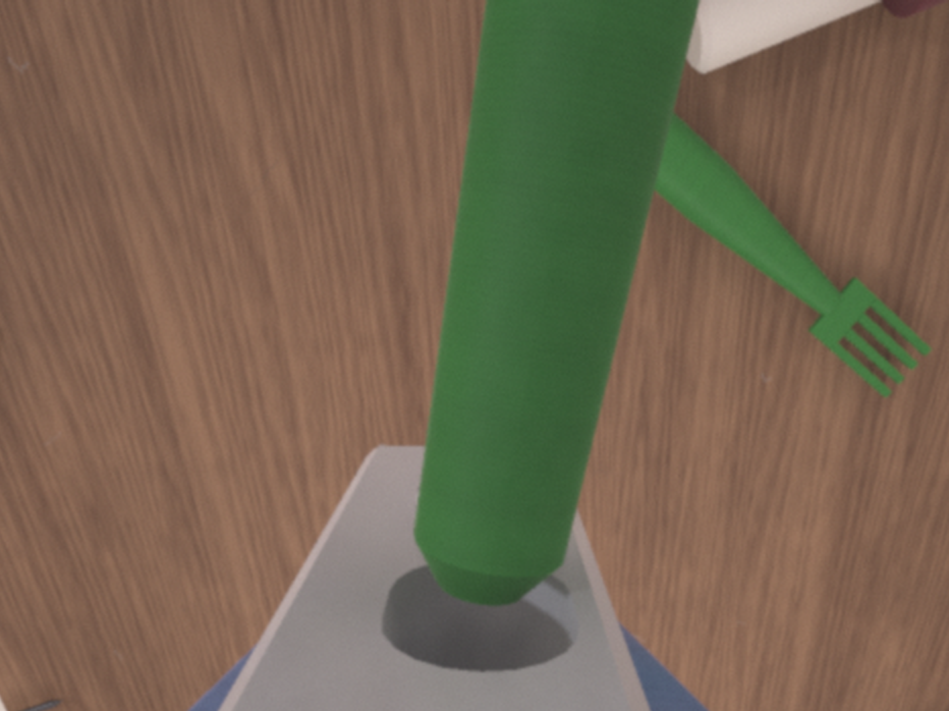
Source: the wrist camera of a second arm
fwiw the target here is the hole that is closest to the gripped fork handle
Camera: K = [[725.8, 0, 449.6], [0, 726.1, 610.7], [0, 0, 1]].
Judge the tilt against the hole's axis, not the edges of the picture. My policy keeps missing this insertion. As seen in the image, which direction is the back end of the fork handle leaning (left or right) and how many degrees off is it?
Right, 8 degrees
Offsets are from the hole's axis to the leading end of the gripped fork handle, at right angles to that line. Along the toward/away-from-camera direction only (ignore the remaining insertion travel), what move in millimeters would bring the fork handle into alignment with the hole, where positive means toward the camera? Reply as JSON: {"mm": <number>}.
{"mm": 3.3}
